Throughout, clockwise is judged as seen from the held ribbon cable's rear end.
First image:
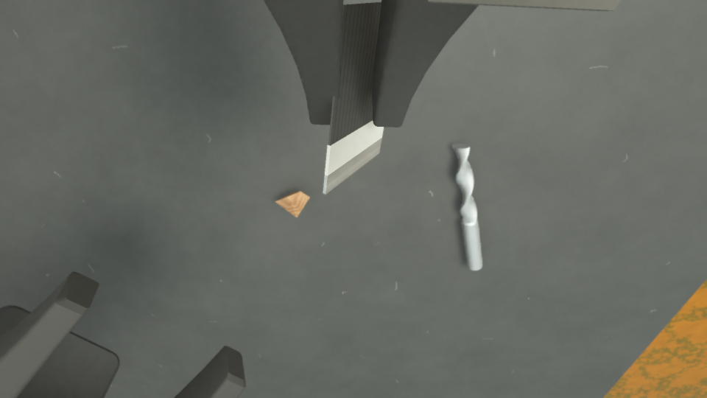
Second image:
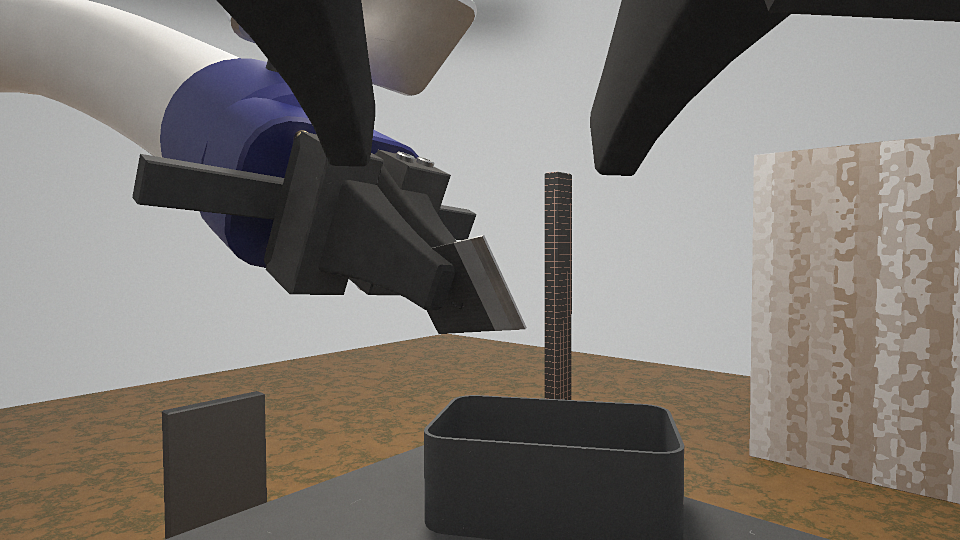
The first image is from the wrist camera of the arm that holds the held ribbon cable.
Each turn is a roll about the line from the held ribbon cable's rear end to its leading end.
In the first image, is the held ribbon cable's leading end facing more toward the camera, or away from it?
Away
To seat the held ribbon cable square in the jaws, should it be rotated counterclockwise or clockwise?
Counterclockwise
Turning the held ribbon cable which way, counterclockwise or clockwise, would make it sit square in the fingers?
Counterclockwise
